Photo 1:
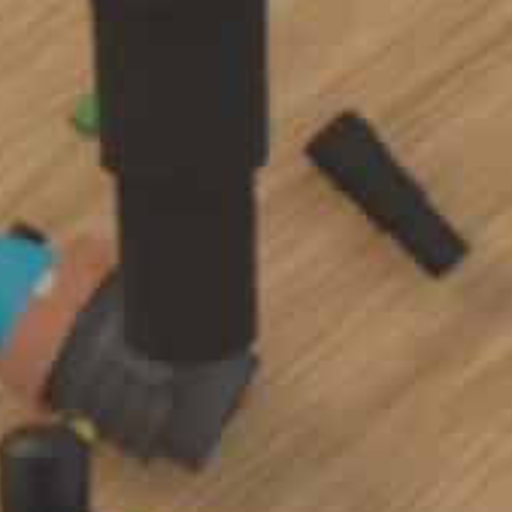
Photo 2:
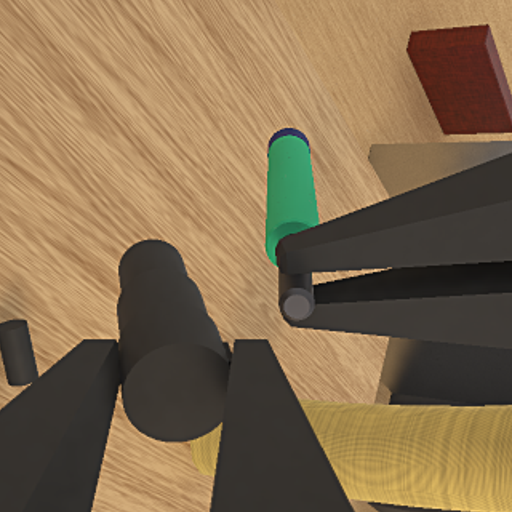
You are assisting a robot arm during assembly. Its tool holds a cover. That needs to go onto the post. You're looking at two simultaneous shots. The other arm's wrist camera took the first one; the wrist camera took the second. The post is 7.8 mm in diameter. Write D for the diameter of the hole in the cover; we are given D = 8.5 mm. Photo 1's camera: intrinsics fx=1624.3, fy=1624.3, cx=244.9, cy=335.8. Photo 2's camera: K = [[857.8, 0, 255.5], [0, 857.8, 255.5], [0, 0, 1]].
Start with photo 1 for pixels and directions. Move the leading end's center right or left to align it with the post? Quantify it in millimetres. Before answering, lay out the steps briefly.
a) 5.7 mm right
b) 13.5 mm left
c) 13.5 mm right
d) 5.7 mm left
Leading end at (190,336), post at (43,431)
Gap along the axis ≈ 1.6 mm
Pushed straight on, it lands at (190,352)
Its miss has a component of 147.1 px right
Scale that way ≈ 10.88 px/mm
Offset = 147.1 / 10.88 = 13.5 mm
Answer: b
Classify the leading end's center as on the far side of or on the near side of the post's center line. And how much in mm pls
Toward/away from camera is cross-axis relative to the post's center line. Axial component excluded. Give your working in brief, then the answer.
Photo 1: leading end at (190,336), post at (43,431)
Photo 2: leading end at (151,269), post at (296,306)
Let g be the gap along the axis, d the offset away from photo 1's camera, and s the offset to the right in photo 1
s ≈ 13.5 mm
In photo 1 it looks 9.1 mm out along the axis: 0.96 g + 0.27 d - 0.01 s = 9.1
In photo 2 it looks -30.0 mm across the axis (right is positive): -1.0 d - 0.08 s = -30.0
Solving: g = 1.5 mm, d = 28.9 mm
Answer: Far side, 28.9 mm
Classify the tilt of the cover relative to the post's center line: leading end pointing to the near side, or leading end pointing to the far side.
Far side
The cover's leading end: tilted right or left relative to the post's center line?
Right
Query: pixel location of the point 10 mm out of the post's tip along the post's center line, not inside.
(40,313)
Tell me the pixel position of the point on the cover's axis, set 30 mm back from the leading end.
(180,44)
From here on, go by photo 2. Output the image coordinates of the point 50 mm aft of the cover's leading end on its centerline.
(179,392)
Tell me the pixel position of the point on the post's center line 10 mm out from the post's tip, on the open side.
(297,327)
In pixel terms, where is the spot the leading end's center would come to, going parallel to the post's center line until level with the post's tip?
(152,266)
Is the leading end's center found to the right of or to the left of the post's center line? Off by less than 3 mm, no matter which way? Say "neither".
Left
